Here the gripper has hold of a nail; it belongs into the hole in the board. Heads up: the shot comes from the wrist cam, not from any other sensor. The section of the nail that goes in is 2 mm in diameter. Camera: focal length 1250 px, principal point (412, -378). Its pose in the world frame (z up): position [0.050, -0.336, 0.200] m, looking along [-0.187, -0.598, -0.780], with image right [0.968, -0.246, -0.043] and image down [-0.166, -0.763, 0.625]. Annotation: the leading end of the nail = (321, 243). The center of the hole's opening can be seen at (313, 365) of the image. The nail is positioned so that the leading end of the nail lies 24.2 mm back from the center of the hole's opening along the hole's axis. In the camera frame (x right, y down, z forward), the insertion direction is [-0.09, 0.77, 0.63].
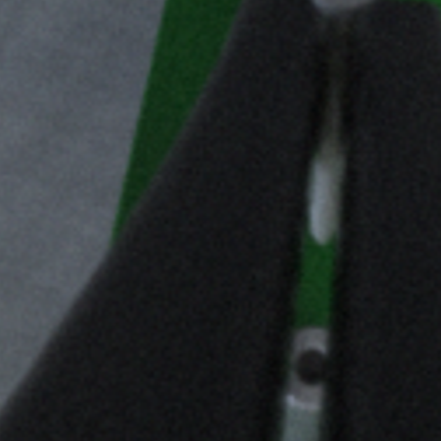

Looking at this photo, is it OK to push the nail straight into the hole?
Yes. It's lined up and straight, so slide it straight in.

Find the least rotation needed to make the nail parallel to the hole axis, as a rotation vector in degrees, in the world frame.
[0, 0, 0]

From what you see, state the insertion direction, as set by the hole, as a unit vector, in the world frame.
[-0.33, -0.94, 0.00]

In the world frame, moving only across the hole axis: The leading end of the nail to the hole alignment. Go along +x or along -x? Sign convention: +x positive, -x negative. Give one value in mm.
+0.3
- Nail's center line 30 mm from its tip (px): (340, 31)
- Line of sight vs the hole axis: 20.3 degrees
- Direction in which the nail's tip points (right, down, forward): [-0.09, 0.78, 0.62]
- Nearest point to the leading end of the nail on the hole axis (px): (325, 244)
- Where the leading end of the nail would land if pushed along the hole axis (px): (309, 364)
